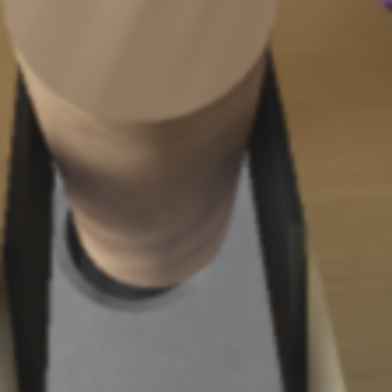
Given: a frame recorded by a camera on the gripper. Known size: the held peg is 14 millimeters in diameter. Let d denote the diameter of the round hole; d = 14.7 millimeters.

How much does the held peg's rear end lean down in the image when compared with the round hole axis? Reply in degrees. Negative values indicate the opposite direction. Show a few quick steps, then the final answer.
Leading end at [153, 208]
50 mm back along its center line: [145, 67]
If it were straight, that would be at [145, 69]
The difference has a component of 1.1 px up in the image
At about 16.09 px/mm, that's 1.1 / 16.09 = 0.1 mm
Its rear end leans asin(0.1 / 50) = 0° that way
Answer: 0
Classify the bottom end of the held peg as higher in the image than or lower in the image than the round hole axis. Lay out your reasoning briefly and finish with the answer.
Leading end at [153, 208], round hole at [135, 226]
Gap along the axis ≈ 20.9 mm
Pushed straight in, it lands at [155, 242]
Its miss has a component of 16.6 px down in the image
Scale that way ≈ 9.81 px/mm
Offset = 16.6 / 9.81 = 1.7 mm
Answer: Lower
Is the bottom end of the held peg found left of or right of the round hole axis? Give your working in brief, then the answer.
Leading end at [153, 208], round hole at [135, 226]
Gap along the axis ≈ 20.9 mm
Pushed straight in, it lands at [155, 242]
Its miss has a component of 20.8 px right
Scale that way ≈ 9.71 px/mm
Offset = 20.8 / 9.71 = 2.1 mm
Answer: Right
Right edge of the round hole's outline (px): [206, 226]
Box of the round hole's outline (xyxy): [64, 155, 206, 299]
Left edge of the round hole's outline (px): [63, 225]
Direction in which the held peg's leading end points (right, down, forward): [-0.03, 0.35, 0.94]
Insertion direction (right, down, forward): [-0.03, 0.35, 0.94]
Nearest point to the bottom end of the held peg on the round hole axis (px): [130, 189]
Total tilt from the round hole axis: 0°
